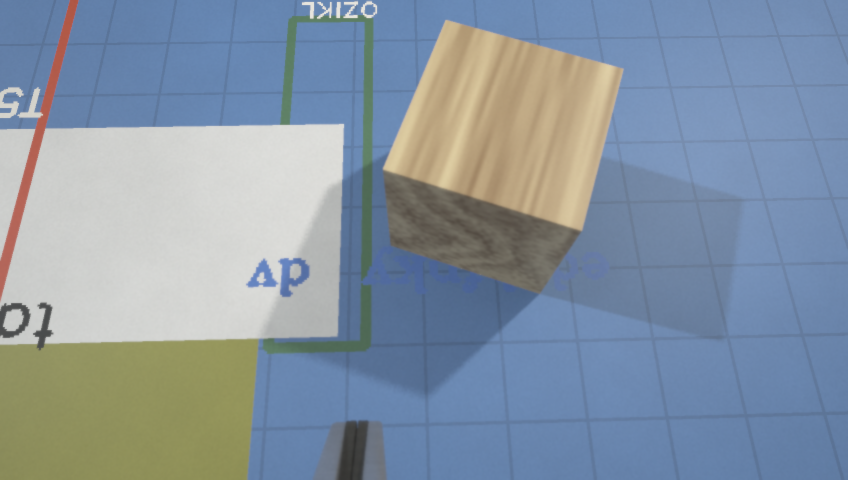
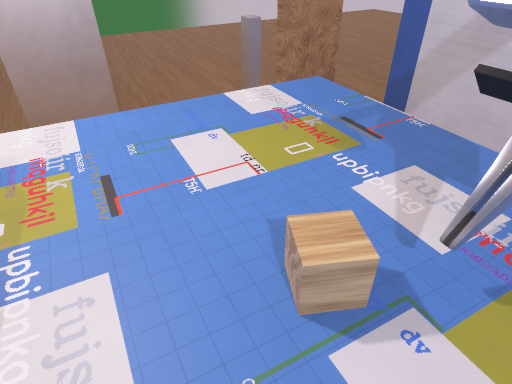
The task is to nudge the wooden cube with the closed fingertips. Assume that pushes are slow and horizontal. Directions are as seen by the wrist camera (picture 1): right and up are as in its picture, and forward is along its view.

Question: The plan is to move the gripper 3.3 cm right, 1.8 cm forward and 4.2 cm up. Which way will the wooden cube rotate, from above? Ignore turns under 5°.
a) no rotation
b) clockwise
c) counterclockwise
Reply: c

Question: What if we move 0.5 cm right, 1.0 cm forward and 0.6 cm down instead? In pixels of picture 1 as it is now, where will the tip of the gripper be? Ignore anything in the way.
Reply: (389, 447)

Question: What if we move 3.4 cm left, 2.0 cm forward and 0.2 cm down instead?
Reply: (211, 411)

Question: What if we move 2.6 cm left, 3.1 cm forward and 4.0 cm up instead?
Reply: (263, 218)

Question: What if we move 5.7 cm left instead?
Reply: (41, 431)
